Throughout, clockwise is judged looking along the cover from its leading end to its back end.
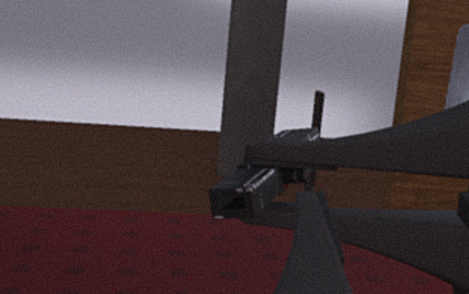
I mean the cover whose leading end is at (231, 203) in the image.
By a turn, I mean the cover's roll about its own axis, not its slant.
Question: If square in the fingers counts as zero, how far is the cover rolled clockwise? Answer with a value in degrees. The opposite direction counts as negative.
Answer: -14
